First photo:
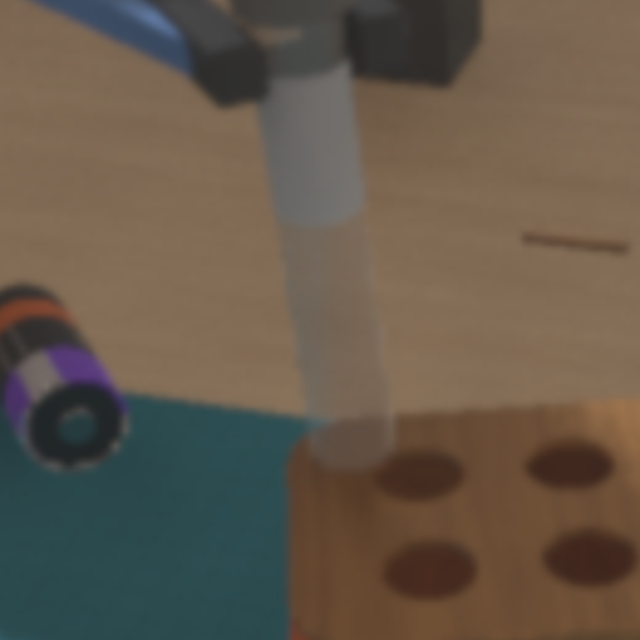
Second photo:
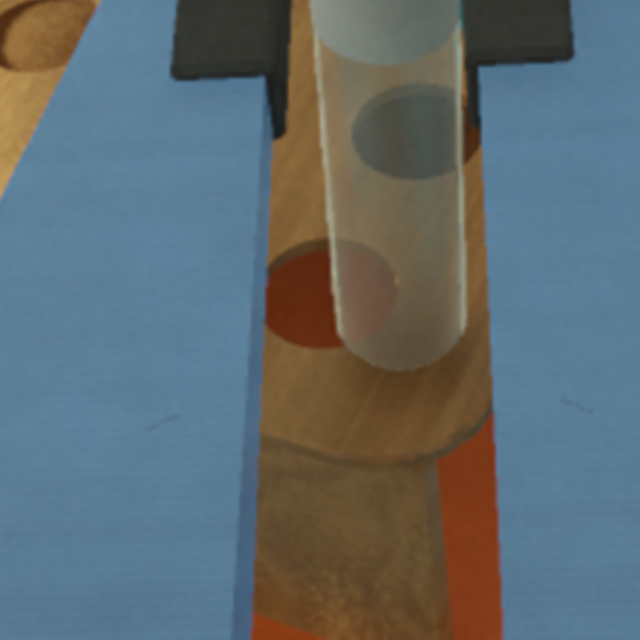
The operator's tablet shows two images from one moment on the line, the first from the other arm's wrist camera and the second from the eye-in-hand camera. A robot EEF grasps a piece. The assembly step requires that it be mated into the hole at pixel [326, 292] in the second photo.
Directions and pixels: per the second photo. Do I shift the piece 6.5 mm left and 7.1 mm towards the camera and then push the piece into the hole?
Not yet. That move goes the wrong way. Shift the piece 6.5 mm left and 7.1 mm away from the camera. Then slide it straight in.
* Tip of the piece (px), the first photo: (353, 448)
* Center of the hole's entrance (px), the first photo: (419, 474)
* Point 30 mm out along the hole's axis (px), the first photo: (407, 291)
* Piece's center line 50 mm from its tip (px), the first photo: (307, 121)
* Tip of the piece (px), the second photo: (401, 322)
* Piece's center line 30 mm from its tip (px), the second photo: (389, 88)
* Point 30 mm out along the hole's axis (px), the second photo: (296, 62)
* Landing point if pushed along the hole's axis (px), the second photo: (403, 344)
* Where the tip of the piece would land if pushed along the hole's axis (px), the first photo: (355, 466)
